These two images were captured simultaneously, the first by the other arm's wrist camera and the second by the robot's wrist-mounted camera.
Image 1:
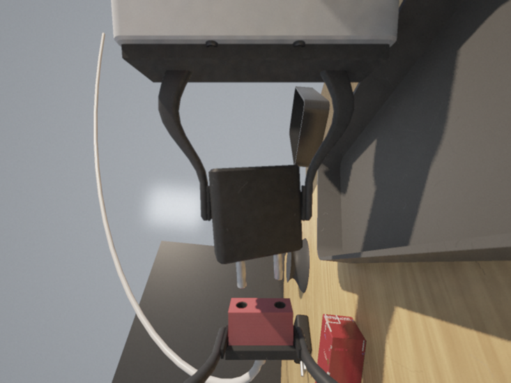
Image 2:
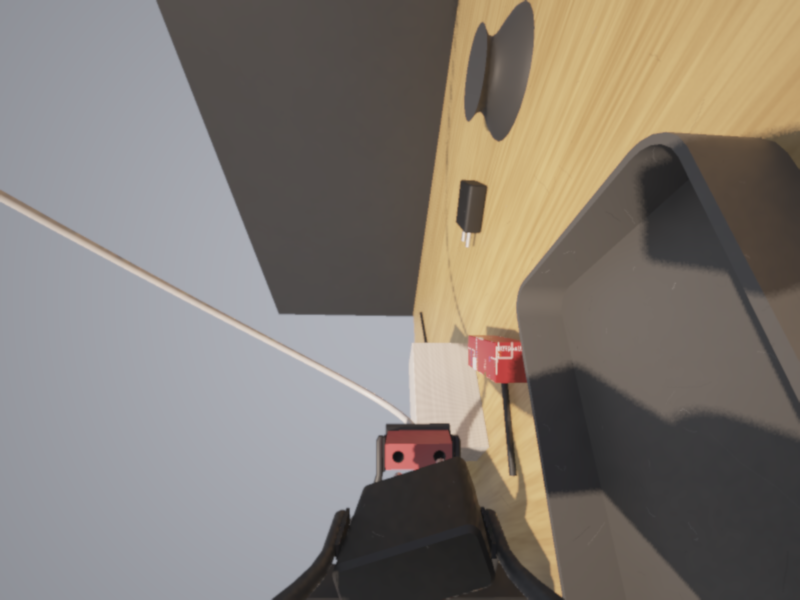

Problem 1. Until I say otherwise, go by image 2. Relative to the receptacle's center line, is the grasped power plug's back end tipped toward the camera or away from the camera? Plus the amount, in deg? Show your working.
Tip at [419, 470]
50 mm back along its center line: [413, 559]
If it were straight, that would be at [423, 558]
The difference has a component of 0.6 px away from the camera
At about 3.68 px/mm, that's 0.6 / 3.68 = 0.2 mm
Its back end leans asin(0.2 / 50) = 0° that way
Final answer: 0°
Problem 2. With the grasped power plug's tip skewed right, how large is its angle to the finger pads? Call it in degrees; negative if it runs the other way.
3
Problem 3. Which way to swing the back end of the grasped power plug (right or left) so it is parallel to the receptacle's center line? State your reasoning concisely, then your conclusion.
Tip at [419, 470]
50 mm back along its center line: [413, 559]
If it were straight, that would be at [423, 558]
The difference has a component of 10.0 px left
At about 3.62 px/mm, that's 10.0 / 3.62 = 2.8 mm
Its back end leans asin(2.8 / 50) = 3° that way, so its tip points right
Final answer: right
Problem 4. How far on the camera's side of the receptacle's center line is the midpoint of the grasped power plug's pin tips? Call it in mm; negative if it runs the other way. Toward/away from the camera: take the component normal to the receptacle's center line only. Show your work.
Image 2: tip at [419, 470], receptacle at [418, 456]
Image 1: tip at [260, 282], receptacle at [260, 304]
Let g be the gap along the axis, d the offset away from image 2's camera, and s the offset to the right in image 2
s ≈ 0.1 mm
In image 2 it looks 5.1 mm out along the axis: 0.41 g + 0.91 d = 5.1
In image 1 it looks 9.8 mm out along the axis: 0.84 g - 0.54 d + 0.02 s = 9.8
Solving: g = 11.8 mm, d = 0.3 mm
Final answer: -0.3
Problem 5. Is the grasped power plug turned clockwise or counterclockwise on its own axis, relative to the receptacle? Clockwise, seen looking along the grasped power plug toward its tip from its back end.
counterclockwise
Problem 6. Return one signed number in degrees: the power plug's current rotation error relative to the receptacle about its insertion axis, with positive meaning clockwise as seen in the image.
-18
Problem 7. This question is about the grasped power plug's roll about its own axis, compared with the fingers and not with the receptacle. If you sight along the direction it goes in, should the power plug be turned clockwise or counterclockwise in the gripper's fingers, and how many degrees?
Clockwise, 18 degrees
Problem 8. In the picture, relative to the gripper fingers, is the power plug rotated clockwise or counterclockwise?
It's rotated counterclockwise.
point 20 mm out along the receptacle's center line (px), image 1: [260, 266]
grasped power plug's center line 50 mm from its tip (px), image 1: [255, 180]
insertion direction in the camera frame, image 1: [0.00, 1.00, 0.08]
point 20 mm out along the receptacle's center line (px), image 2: [419, 479]
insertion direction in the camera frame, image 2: [0.01, 0.02, 1.00]
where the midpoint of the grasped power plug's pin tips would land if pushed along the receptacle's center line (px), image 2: [419, 457]
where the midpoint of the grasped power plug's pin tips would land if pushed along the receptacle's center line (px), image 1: [260, 305]
